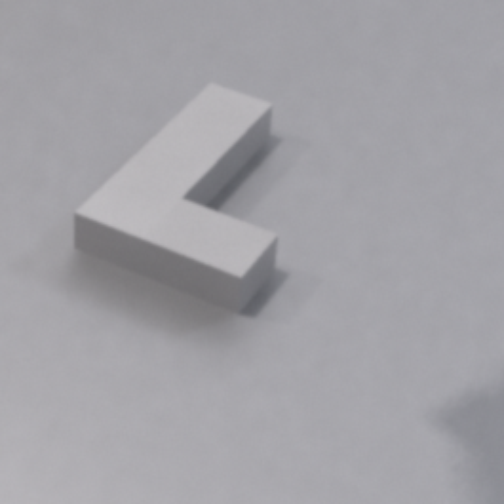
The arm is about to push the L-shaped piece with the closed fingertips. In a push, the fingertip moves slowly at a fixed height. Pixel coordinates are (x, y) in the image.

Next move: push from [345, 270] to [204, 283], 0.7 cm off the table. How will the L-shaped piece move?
It slides, and turns clockwise by about 20° (seen from above).

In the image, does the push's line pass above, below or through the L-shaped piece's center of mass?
Below it

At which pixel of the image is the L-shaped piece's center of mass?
[186, 194]

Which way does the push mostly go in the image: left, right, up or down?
left
